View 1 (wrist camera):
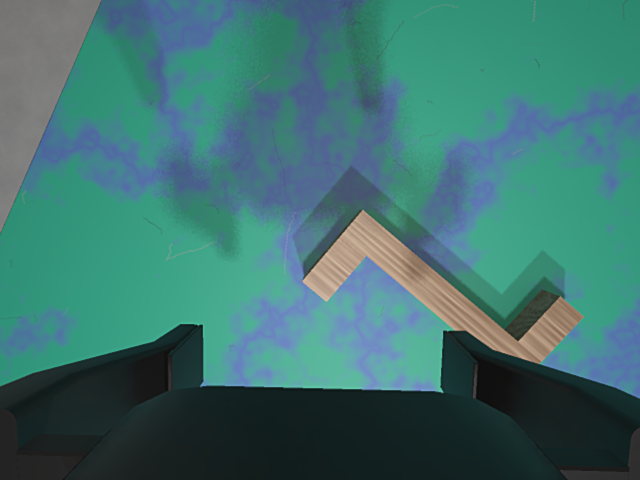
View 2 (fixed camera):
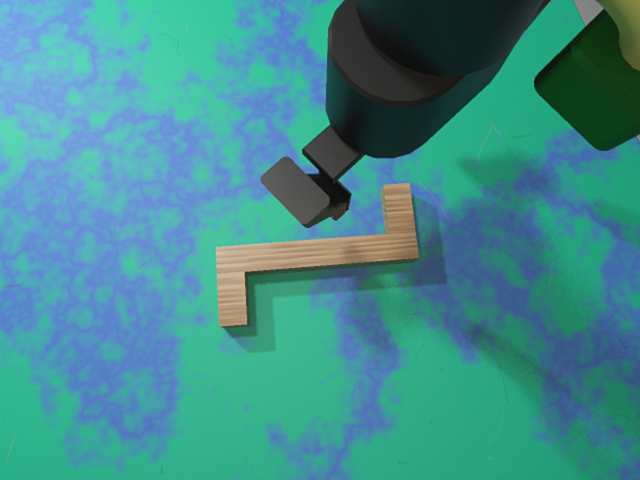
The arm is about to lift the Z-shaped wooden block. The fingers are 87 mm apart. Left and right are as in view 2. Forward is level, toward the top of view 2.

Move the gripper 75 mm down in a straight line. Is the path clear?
No
